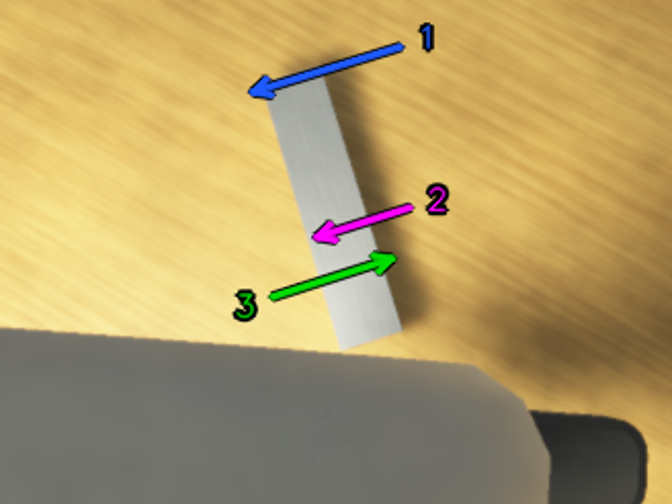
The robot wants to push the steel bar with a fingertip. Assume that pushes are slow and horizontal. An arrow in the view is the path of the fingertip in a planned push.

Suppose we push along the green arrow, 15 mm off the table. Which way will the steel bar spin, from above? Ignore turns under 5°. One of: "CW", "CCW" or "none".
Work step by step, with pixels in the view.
The push goes from [272, 296] to [391, 258].
In the view, it goes mostly right.
The center of mass is at [332, 208].
The push's line passes below the center of mass.
Pushing right, below the center of mass, turns it counterclockwise.
Answer: CCW
